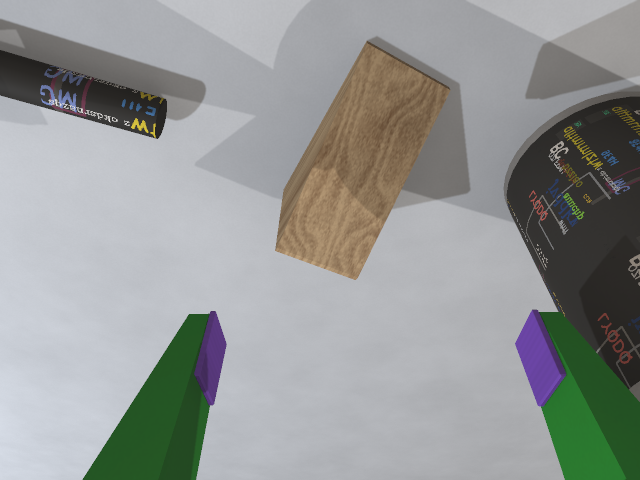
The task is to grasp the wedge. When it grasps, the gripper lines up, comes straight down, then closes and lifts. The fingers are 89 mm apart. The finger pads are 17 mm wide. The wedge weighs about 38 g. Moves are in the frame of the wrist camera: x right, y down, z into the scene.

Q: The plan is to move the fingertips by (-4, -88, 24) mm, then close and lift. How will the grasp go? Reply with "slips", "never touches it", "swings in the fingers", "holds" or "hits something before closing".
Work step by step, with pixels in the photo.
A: Open fingertips: (225, 68) and (477, 62)
Their height above the table: 10 mm
Way in: clear.
The fingers overlap it by 1 mm from their tips.
They meet a corner or a slope.
That's too steep for friction to hold.
Answer: slips

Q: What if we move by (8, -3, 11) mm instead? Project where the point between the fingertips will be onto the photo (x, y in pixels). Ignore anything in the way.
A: (389, 309)

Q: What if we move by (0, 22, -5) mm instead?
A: (372, 408)

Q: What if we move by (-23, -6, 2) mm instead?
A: (292, 306)

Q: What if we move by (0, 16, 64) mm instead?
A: (353, 333)

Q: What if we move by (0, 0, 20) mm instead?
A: (363, 315)

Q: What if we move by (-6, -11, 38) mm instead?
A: (343, 278)

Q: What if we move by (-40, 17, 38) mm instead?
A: (254, 351)

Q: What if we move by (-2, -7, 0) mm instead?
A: (362, 304)
